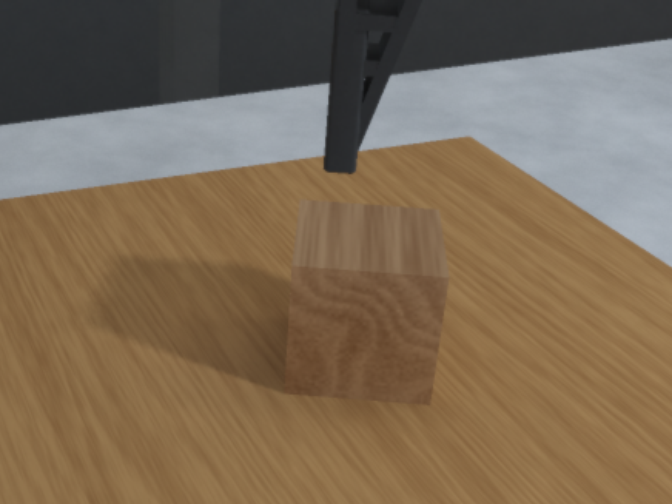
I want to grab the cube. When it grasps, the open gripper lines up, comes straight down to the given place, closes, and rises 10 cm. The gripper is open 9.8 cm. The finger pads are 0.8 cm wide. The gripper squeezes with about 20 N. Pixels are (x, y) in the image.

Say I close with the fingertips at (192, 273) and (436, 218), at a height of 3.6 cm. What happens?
It slips out as the fingers close.
